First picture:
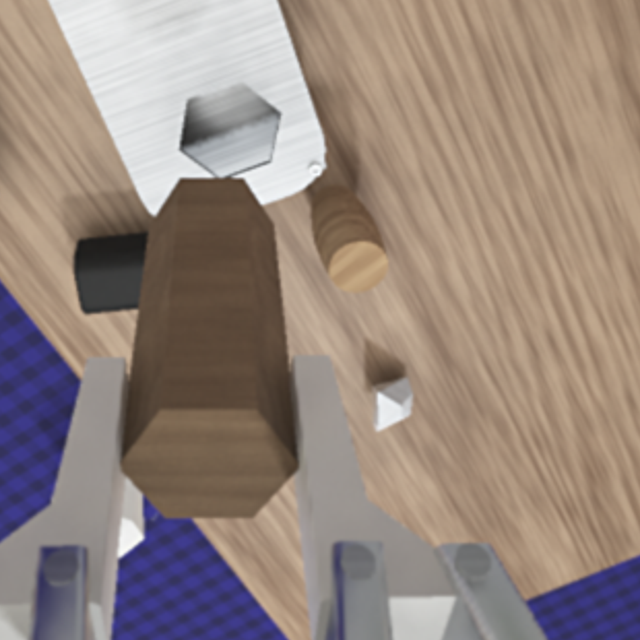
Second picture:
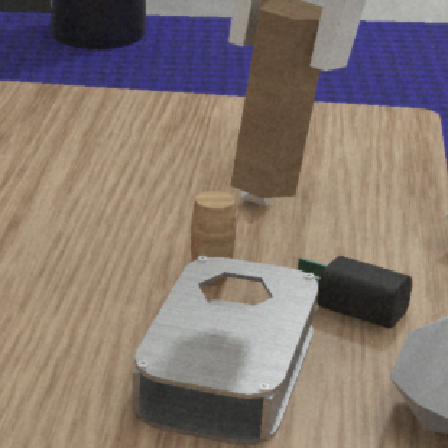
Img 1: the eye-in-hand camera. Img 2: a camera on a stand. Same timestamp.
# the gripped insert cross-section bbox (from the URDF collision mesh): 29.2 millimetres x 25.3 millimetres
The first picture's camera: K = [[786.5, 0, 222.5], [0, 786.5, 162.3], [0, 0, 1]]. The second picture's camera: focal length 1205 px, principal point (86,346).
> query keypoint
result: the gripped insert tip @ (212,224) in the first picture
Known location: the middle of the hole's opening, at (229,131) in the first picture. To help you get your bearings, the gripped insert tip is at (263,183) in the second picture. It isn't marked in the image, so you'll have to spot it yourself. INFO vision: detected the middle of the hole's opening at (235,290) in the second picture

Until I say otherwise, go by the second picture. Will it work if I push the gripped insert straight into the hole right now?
No. Tilt the gripped insert's back end 5° left and 3° closer to the camera, pivoting on its tip. Turn it 20° counterclockwise, as seen from its back end. Shift the gripped insert 7.9 mm left and 1.0 mm farther from the camera. Then slide it straight in.
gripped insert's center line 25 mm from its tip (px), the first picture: (211,292)
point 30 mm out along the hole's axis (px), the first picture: (237,175)
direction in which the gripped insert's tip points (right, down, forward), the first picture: [-0.01, -0.49, 0.87]
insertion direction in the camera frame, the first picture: [-0.06, -0.41, 0.91]
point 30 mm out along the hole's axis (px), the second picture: (240,225)
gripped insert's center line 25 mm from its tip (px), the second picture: (274,123)
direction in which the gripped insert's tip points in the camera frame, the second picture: [-0.09, 0.86, 0.51]
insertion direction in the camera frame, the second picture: [0.01, 0.84, 0.55]
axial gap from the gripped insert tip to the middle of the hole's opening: 49.5 mm
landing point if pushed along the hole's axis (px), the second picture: (254,293)
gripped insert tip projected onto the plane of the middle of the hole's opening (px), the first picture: (204,142)
